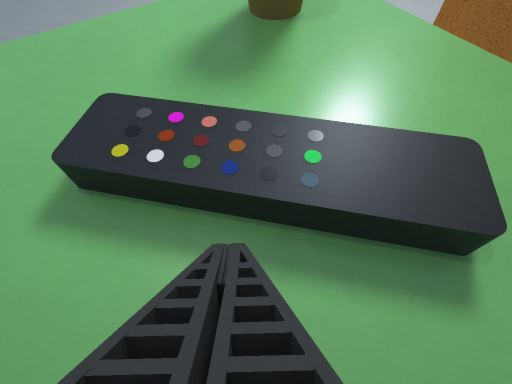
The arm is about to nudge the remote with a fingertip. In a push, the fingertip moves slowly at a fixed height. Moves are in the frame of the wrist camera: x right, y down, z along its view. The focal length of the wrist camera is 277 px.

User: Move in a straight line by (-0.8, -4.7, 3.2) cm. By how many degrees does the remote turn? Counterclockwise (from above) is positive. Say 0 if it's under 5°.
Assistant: -22

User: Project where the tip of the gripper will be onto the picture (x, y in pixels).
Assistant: (218, 141)

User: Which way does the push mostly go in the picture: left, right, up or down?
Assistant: up

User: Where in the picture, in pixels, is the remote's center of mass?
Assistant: (264, 164)

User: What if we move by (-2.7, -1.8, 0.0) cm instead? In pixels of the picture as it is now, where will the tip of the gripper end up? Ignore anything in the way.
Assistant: (151, 206)

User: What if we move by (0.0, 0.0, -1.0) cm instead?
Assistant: (226, 267)

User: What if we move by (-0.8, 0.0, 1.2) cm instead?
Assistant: (212, 251)

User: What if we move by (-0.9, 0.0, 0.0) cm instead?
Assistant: (204, 259)
